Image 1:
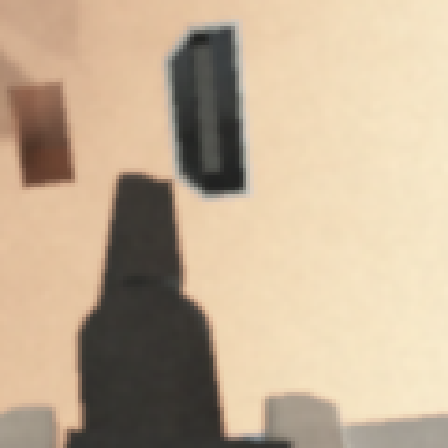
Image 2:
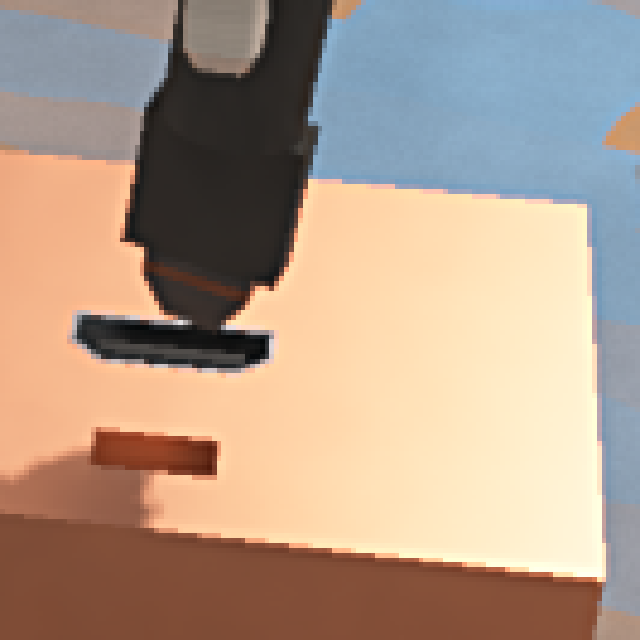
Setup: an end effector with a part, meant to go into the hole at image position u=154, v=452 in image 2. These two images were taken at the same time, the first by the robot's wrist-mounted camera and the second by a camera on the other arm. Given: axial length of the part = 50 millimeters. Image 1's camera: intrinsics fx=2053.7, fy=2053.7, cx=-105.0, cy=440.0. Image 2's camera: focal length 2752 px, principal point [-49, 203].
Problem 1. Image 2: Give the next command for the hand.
Swing the part's tail end 6.1° left, pivoting on its tip. Roll it 12.6° counterclockwise, as seen from its tail end. Move the part 0.2 cm left and 0.6 cm to the near side. Then push it straight in.

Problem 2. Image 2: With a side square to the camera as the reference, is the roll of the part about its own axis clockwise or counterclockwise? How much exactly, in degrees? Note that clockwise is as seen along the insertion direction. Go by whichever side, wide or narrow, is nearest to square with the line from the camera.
10.9° clockwise
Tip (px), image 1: [129, 193]
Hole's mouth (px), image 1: [42, 135]
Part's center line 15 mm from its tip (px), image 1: [142, 319]
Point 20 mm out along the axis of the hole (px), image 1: [45, 271]
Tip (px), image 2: [192, 317]
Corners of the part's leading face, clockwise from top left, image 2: [169, 302], [222, 320], [215, 332], [162, 314]
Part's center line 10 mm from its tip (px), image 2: [215, 204]
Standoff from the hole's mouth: 0.8 cm
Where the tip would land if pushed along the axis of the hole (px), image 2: [187, 400]
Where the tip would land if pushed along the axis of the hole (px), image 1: [125, 145]

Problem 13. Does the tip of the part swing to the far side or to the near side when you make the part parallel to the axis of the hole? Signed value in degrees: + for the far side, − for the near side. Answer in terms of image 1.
+6.1

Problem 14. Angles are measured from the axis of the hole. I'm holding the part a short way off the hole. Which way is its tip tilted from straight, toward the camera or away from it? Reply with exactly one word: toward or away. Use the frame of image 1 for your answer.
toward
